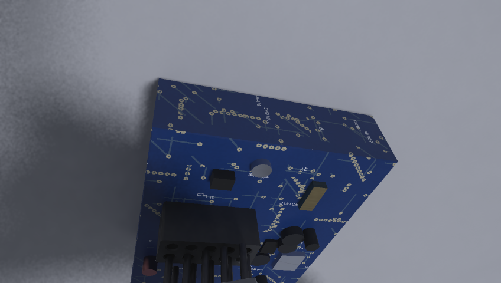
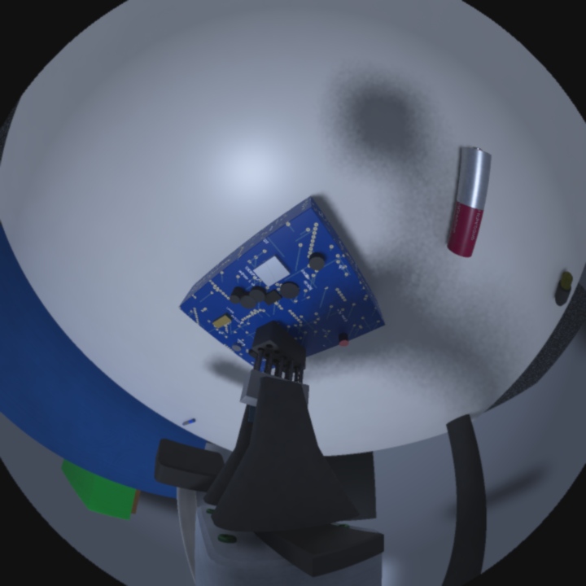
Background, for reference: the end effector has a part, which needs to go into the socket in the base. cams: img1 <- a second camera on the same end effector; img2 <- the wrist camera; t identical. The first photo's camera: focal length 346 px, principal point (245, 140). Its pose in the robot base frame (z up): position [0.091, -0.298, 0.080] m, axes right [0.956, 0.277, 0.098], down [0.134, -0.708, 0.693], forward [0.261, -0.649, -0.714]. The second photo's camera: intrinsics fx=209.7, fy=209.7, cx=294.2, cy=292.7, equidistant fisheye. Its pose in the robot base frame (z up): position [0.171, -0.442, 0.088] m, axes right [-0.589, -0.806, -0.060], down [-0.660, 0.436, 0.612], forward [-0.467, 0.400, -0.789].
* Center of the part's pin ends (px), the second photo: (280, 360)
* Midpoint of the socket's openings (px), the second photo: (279, 359)
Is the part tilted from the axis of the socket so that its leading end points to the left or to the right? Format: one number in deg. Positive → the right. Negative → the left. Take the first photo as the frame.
2
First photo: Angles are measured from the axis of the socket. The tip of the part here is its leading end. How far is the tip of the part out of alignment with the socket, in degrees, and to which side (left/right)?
2 degrees, right
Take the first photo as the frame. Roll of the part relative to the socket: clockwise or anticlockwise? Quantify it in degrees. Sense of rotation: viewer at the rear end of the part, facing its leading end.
28° anticlockwise
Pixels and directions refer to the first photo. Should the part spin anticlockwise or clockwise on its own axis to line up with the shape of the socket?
Clockwise
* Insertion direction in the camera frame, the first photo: [-0.10, -0.69, 0.71]
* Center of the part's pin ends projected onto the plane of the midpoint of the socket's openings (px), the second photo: (280, 359)
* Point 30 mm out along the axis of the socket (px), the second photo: (271, 419)
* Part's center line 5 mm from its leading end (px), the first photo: (208, 273)
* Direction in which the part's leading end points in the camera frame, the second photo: [0.09, -0.67, 0.73]
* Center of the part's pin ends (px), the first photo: (208, 256)
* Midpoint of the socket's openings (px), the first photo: (208, 254)
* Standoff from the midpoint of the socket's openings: 0.6 mm
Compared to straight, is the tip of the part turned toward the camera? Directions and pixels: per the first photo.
No
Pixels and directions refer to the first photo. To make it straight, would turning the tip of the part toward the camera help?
Yes
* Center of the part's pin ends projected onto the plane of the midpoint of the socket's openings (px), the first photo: (208, 254)
